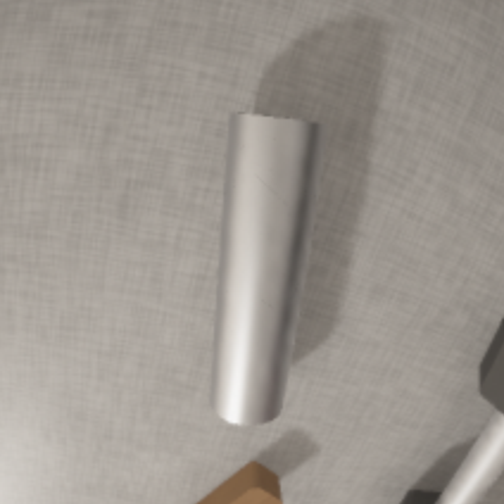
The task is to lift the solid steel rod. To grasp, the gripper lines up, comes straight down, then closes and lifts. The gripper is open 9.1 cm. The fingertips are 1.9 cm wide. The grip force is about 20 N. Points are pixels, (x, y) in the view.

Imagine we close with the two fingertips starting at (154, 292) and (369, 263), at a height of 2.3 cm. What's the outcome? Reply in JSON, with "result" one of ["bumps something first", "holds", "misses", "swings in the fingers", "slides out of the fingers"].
{"result": "slides out of the fingers"}
